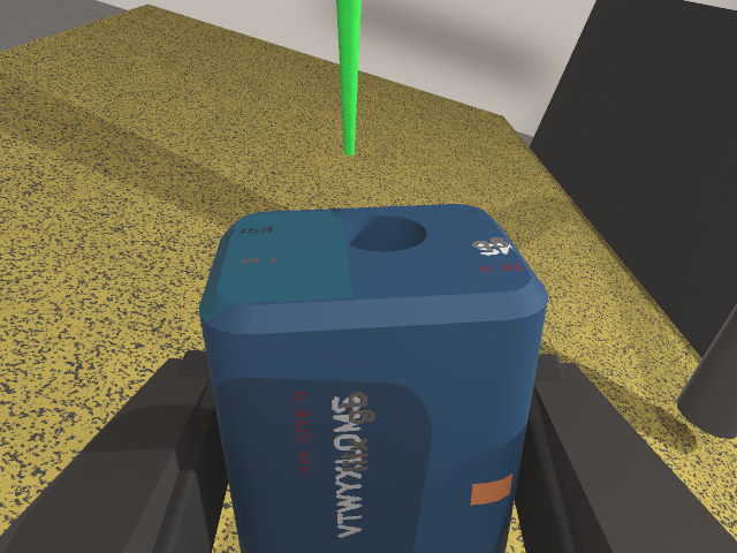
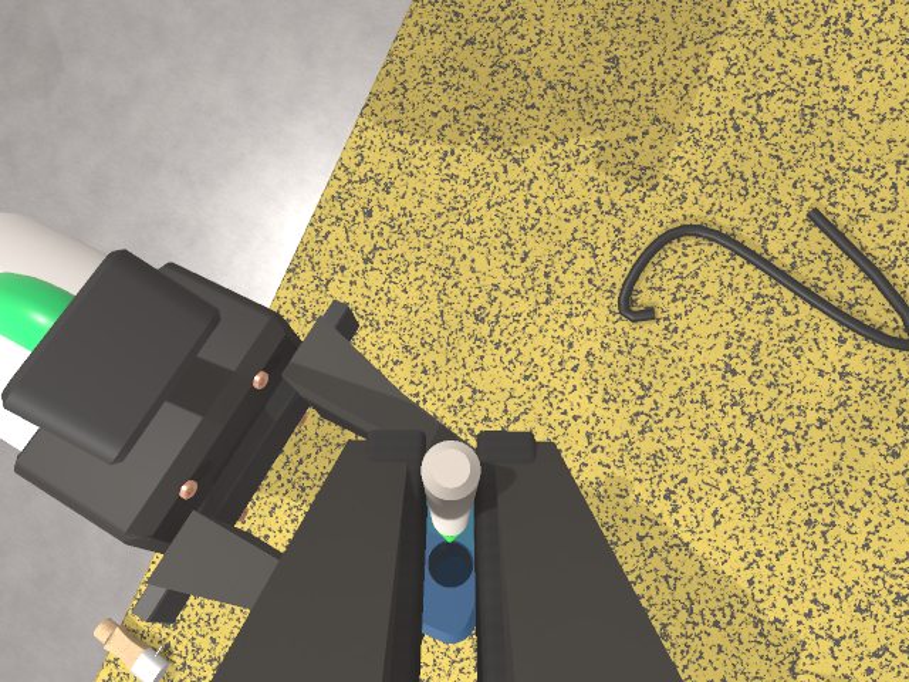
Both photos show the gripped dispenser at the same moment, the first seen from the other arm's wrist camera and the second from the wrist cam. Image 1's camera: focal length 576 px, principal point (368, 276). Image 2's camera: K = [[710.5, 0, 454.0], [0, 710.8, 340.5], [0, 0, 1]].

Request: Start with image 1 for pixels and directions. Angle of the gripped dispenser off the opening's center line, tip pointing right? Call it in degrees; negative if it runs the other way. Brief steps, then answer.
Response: Tip at (349, 154)
10 mm back along its center line: (349, 57)
If it were straight, that would be at (347, 57)
The difference has a component of 1.9 px right
At about 9.84 px/mm, that's 1.9 / 9.84 = 0.2 mm
Its tail end leans asin(0.2 / 10) = 1° that way, so its tip points left
=> -1

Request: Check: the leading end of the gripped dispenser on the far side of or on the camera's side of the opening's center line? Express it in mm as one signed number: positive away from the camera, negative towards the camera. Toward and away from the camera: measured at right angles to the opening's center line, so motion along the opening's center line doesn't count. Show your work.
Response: Tip at (349, 154), opening at (383, 232)
Gap along the axis ≈ 10.3 mm
Pushed straight in, it lands at (351, 239)
Its miss has a component of 6.8 px towards the camera
Scale that way ≈ 3.49 px/mm
Offset = 6.8 / 3.49 = 1.9 mm
=> -1.9
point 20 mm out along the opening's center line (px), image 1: (384, 57)
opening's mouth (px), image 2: (450, 563)
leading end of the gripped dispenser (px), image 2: (450, 539)
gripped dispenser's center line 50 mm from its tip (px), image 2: (450, 517)
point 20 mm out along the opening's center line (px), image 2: (448, 556)
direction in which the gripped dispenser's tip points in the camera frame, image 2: [-0.01, 0.33, 0.94]
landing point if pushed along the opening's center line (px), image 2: (450, 544)

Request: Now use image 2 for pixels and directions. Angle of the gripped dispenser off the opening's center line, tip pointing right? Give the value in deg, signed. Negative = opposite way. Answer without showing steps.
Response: -1
